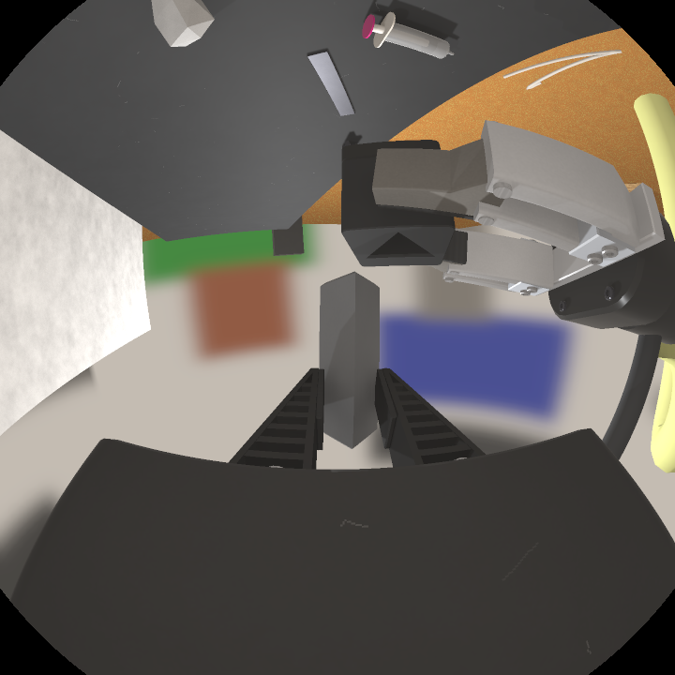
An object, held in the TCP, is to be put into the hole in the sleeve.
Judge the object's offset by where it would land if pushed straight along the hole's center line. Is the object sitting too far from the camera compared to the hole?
Yes
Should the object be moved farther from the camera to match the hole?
No
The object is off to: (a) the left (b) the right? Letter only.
a
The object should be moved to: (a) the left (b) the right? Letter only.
b
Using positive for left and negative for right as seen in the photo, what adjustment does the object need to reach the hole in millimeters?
-17.9 mm
